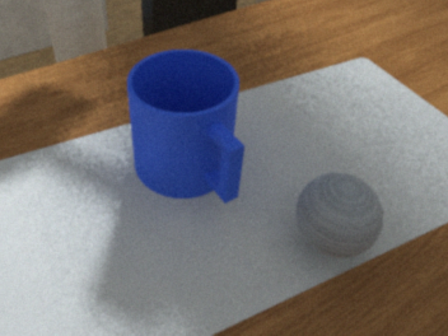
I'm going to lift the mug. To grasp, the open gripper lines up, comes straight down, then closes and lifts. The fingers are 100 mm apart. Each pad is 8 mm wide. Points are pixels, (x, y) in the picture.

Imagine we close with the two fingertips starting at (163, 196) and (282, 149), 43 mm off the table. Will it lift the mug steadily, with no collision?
Yes
